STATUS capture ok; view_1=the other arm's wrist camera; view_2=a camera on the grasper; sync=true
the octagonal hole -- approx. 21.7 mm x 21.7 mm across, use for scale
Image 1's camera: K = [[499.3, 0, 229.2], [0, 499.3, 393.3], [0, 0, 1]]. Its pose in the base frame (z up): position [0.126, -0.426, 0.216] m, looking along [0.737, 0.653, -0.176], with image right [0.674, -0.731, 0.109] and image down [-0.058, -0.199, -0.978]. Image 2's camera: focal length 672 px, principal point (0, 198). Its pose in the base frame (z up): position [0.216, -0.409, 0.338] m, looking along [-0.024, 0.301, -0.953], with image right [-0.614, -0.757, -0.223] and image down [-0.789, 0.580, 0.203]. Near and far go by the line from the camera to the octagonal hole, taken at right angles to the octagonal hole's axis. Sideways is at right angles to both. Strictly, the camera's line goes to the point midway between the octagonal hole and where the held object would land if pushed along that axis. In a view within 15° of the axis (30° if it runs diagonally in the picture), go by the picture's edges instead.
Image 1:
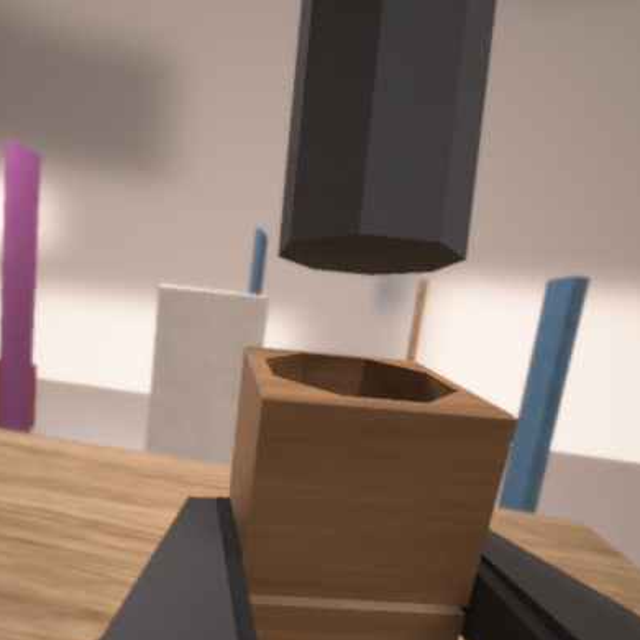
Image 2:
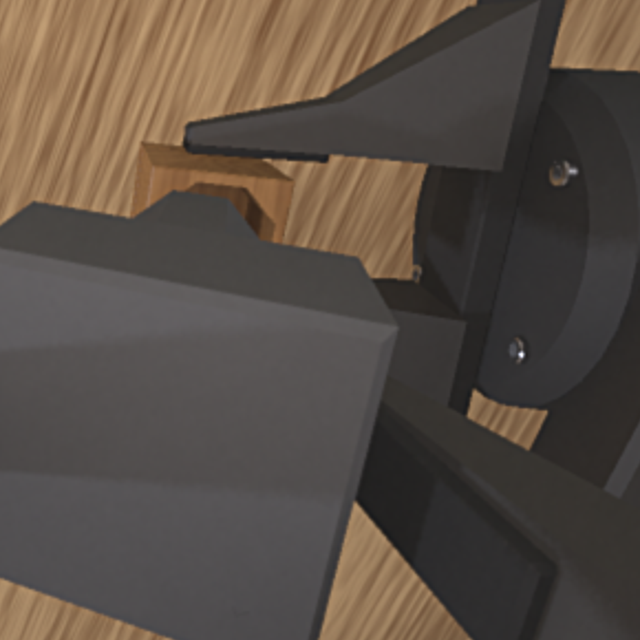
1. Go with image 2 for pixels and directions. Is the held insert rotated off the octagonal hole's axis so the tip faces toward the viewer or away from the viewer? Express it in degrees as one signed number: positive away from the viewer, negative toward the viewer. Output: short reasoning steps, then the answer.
Tip at (190, 255)
50 mm back along its center line: (155, 392)
If it were straight, that would be at (264, 414)
The difference has a component of 56.6 px toward the viewer
At about 9.31 px/mm, that's 56.6 / 9.31 = 6.1 mm
Its back end leans asin(6.1 / 50) = 7° that way, so its tip points away from the viewer
Answer: +7
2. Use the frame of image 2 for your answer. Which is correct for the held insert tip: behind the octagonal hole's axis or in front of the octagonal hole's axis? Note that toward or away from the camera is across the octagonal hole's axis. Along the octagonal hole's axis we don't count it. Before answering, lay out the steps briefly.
Image 2: tip at (190, 255), octagonal hole at (211, 240)
Image 1: tip at (366, 258), octagonal hole at (355, 373)
Let g be the gap along the axis, d the offset away from image 2's camera, and s the offset to the right in image 2
s ≈ -4.6 mm
In image 2 it looks 0.4 mm out along the axis: 0.33 g + 0.94 d + 0.05 s = 0.4
In image 1 it looks 14.8 mm out along the axis: 0.98 g - 0.16 d - 0.12 s = 14.8
Solving: g = 13.9 mm, d = -4.2 mm
Answer: In front
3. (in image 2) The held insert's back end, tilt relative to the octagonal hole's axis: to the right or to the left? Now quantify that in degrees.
10 deg left
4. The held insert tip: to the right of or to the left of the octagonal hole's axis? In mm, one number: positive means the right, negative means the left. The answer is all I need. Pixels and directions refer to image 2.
-4.6
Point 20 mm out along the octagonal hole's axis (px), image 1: (385, 201)
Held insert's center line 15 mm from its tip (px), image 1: (379, 137)
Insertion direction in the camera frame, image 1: [-0.10, 0.96, 0.27]
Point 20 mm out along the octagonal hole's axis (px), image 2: (233, 276)
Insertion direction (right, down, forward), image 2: [0.13, -0.23, 0.96]
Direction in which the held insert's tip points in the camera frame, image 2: [0.33, -0.20, 0.92]
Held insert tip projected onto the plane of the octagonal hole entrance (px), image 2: (179, 232)
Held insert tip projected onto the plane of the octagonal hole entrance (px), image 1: (349, 363)
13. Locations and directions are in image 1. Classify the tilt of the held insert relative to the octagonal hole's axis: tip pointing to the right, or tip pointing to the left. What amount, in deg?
4 deg right
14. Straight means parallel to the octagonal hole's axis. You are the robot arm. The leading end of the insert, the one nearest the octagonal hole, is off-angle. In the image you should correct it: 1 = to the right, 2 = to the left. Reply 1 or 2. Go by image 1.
2
